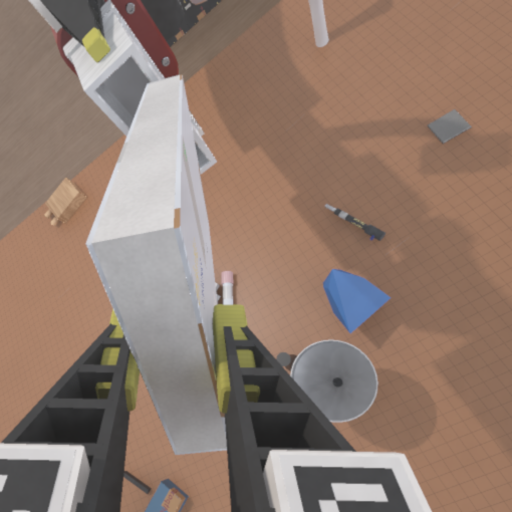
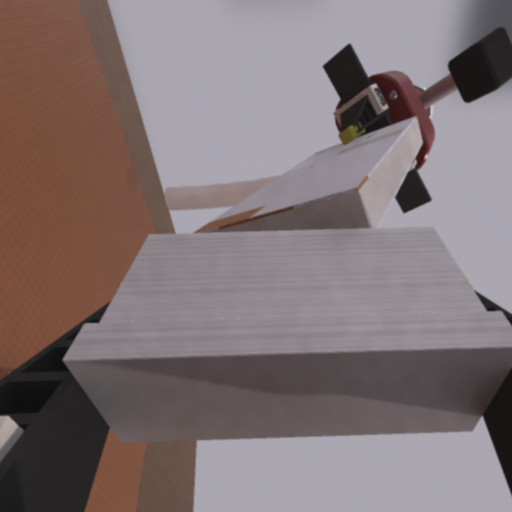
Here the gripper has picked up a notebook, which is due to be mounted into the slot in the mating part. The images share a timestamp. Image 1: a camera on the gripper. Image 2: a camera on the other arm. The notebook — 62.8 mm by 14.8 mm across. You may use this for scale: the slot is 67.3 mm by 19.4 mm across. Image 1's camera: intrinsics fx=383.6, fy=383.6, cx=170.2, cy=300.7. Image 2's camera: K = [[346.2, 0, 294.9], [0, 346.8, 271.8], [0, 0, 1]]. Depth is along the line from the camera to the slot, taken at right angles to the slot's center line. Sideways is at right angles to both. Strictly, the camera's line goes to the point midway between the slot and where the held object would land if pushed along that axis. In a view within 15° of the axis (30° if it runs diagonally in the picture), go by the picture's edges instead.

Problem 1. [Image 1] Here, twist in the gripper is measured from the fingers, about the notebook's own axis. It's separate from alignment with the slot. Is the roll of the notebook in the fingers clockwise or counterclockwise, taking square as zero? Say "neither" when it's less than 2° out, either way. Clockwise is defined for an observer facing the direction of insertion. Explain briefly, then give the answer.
Across its tip, its midline runs from (164, 158) to (196, 151)
Square in the fingers, that would run from (164, 154) to (196, 154)
So it's rolled about 13° counterclockwise
Answer: Counterclockwise
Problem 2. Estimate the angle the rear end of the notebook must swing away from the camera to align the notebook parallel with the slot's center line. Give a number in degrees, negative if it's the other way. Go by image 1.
23
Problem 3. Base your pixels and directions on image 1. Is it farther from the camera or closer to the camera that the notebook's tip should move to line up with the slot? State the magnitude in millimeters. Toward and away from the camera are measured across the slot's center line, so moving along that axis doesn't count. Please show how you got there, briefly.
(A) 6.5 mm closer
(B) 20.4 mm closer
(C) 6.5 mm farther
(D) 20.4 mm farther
Image 1: tip at (180, 154), slot at (159, 131)
Image 2: tip at (269, 236), slot at (292, 269)
Let g be the gap along the axis, d the offset away from image 1's camera, and s the offset to the right in image 1
s ≈ 3.1 mm
In image 1 it looks 13.3 mm out along the axis: 0.57 g + 0.82 d - 0.01 s = 13.3
In image 2 it looks 10.3 mm out along the axis: 0.62 g - 0.12 d + 0.78 s = 10.3
Solving: g = 14.0 mm, d = 6.5 mm
Answer: A
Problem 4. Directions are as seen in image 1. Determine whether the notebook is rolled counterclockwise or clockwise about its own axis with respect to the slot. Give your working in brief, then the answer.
Across its tip, its midline runs from (164, 158) to (196, 151)
Matched to the slot, that would run from (167, 164) to (193, 144)
So it's rolled about 24° clockwise
Answer: Clockwise
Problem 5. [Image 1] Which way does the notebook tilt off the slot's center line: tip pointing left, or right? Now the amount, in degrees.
Right, 10°
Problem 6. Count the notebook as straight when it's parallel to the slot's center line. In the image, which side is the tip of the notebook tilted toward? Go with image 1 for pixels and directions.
Right
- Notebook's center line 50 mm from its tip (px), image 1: (179, 201)
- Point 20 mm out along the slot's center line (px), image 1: (173, 155)
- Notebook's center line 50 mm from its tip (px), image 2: (322, 188)
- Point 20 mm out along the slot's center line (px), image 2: (291, 231)
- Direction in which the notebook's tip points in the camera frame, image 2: [-0.39, 0.49, -0.78]
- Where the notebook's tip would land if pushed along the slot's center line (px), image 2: (267, 264)
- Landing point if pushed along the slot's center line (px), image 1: (171, 137)
